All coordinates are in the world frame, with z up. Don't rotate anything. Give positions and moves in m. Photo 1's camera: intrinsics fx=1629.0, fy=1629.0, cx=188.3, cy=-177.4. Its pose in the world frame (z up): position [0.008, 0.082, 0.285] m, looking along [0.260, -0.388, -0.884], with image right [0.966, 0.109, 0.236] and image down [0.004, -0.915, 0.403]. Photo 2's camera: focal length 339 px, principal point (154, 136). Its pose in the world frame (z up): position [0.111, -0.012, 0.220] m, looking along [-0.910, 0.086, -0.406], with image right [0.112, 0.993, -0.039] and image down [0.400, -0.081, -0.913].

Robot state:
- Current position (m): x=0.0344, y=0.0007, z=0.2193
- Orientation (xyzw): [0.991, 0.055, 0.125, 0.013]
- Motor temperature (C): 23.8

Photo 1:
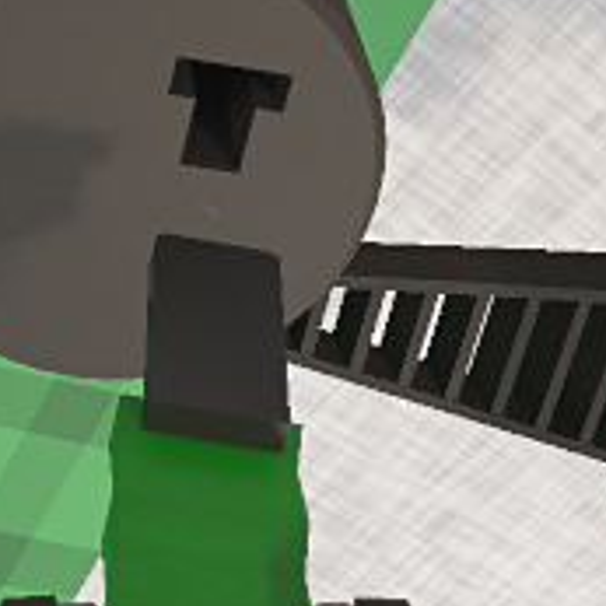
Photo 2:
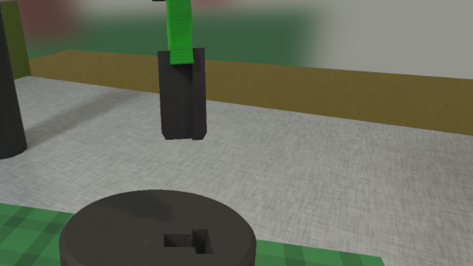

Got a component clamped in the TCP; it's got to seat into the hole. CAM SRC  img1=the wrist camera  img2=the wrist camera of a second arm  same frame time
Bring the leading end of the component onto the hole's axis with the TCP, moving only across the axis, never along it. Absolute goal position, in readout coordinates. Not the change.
x=0.0378, y=0.0016, z=0.2198
